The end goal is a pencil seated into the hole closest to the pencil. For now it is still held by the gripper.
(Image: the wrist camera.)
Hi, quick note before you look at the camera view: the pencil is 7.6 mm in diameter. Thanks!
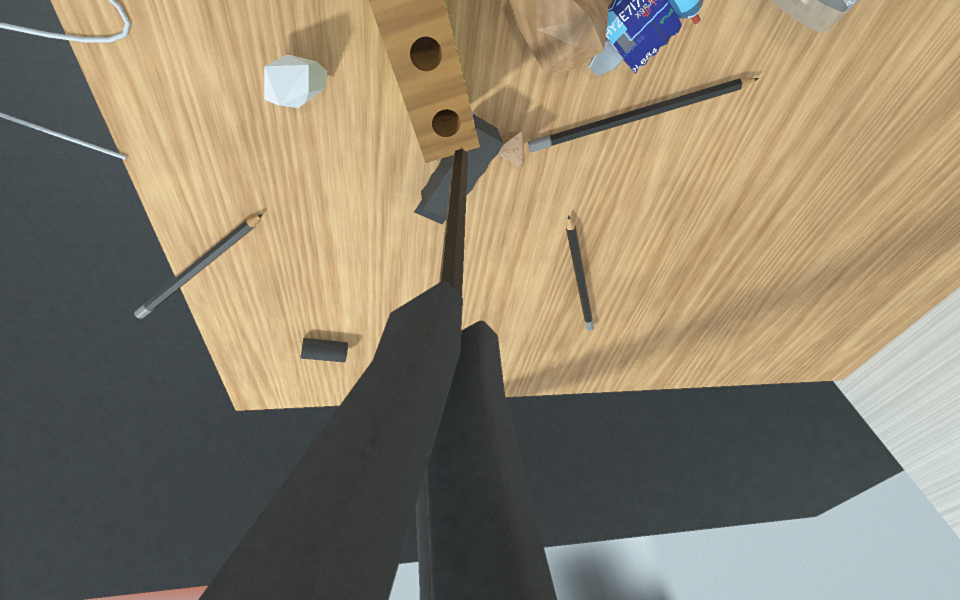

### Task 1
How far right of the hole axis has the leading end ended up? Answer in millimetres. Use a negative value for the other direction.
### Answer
4
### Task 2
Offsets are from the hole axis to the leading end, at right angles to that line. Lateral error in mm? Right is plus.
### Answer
4 mm
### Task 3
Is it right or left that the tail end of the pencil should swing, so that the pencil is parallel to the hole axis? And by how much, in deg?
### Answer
right, 7°
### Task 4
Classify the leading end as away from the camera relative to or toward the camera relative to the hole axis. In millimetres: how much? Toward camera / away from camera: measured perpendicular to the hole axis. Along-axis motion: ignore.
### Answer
away, 10 mm
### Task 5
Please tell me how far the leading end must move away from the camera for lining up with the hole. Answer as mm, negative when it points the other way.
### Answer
-10
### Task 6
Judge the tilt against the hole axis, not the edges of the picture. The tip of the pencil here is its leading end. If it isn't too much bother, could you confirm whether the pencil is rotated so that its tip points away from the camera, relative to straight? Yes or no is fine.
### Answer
Yes
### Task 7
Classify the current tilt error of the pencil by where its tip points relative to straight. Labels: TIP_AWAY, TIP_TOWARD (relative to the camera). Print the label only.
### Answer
TIP_AWAY
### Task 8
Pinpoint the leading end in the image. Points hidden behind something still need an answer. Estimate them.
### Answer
[461, 147]
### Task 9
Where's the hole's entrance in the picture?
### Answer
[446, 123]
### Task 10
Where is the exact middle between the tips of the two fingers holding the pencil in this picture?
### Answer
[444, 326]
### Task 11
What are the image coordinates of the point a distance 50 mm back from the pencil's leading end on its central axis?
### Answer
[457, 189]
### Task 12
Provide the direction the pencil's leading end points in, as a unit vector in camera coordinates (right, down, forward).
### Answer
[0.02, -0.62, 0.78]
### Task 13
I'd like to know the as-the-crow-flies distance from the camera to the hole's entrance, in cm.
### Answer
24.4 cm
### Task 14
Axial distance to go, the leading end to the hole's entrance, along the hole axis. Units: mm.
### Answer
7 mm
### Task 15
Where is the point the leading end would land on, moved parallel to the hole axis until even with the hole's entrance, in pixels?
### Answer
[459, 140]
